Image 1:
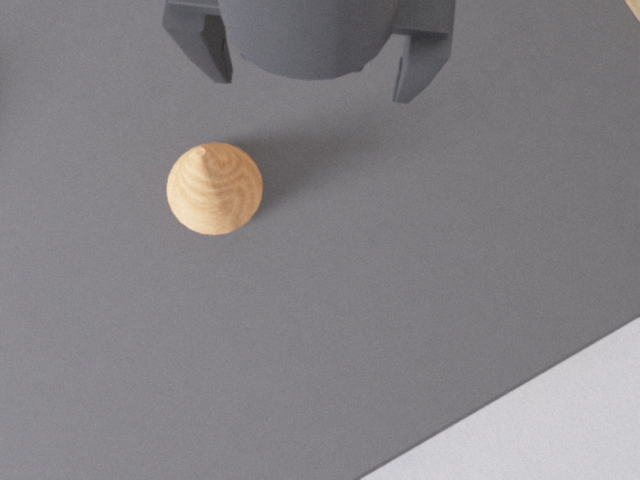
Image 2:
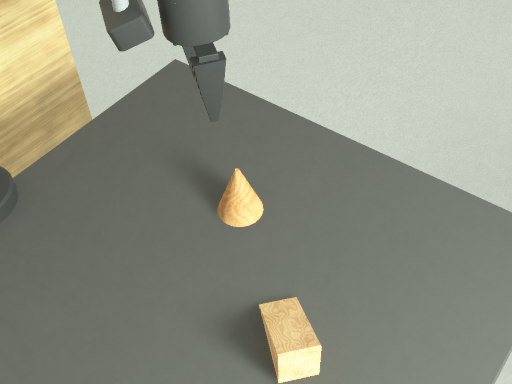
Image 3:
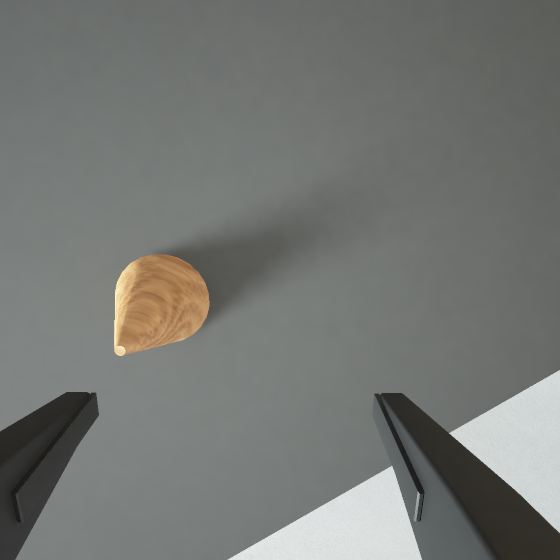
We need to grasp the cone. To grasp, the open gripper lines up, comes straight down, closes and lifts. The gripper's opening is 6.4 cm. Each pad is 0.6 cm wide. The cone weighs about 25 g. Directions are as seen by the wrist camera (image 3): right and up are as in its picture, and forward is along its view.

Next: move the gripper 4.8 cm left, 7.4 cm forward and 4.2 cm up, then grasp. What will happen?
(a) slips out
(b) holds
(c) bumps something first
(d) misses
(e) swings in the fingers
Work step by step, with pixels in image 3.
Open fingertips: (63, 248) and (217, 249)
Their height above the table: 3.5 cm
Way in: clear.
Between the pads: nothing. They close 2.0 cm to the side of it.
Answer: d

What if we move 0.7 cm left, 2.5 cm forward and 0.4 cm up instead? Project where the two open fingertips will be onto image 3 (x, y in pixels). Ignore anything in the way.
(113, 362) and (330, 363)

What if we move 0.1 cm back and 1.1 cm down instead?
(96, 452) and (373, 452)
